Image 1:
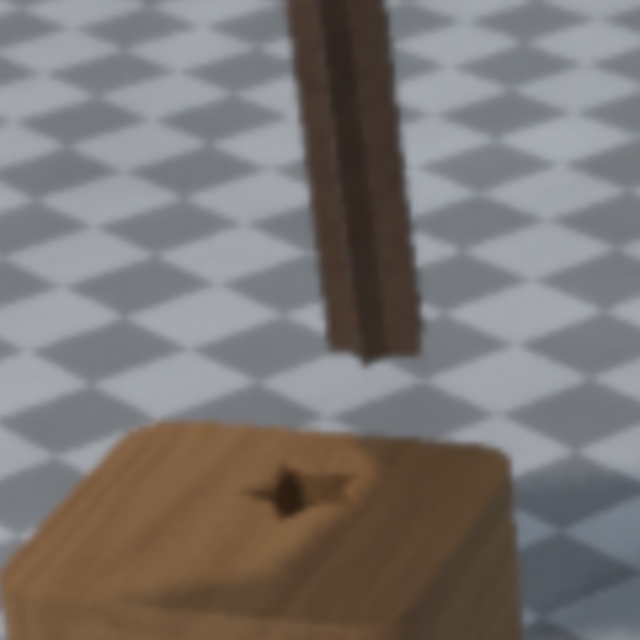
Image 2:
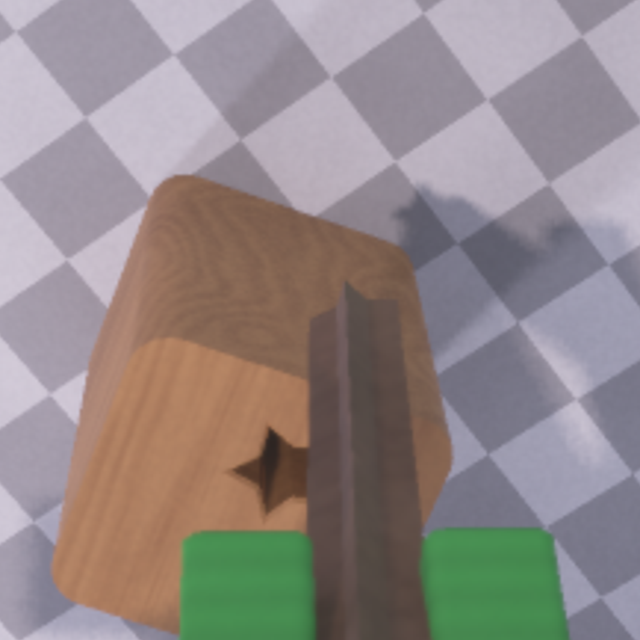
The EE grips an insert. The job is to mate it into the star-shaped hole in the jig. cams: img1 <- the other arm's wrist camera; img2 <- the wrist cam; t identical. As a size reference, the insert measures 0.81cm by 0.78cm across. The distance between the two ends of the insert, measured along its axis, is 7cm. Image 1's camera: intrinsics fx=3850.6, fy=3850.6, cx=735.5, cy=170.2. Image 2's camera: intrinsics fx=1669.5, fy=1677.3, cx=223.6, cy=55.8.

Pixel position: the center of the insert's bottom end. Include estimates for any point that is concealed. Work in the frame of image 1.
(381, 348)
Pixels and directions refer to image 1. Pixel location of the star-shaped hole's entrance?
(305, 488)
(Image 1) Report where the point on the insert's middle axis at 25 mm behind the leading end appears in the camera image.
(346, 54)
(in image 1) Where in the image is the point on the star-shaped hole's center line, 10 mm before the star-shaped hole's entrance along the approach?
(295, 369)
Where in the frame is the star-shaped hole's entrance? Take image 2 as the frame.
(284, 474)
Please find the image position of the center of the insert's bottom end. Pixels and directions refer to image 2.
(356, 322)
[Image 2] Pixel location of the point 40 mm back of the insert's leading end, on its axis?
(370, 581)
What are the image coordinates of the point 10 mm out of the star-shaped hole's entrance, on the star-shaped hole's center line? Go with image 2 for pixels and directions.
(286, 536)
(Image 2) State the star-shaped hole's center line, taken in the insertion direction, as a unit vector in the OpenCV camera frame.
[0.01, -0.31, 0.95]
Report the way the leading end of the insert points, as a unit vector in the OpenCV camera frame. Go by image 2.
[0.05, -0.28, 0.96]
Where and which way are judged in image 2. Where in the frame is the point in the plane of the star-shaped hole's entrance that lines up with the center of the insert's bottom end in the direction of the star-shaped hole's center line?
(354, 304)
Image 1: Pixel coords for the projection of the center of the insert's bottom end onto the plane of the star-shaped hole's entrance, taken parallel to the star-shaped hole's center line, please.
(384, 387)
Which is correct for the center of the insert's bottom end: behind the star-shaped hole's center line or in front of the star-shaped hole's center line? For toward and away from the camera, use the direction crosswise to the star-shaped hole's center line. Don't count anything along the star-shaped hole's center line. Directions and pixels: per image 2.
In front
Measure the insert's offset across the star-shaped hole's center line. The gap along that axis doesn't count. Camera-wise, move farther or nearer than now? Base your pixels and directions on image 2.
Farther
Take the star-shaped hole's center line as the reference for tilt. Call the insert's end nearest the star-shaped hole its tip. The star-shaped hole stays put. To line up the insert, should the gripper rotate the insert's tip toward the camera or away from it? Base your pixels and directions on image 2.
Rotate the tip 2° toward the camera.
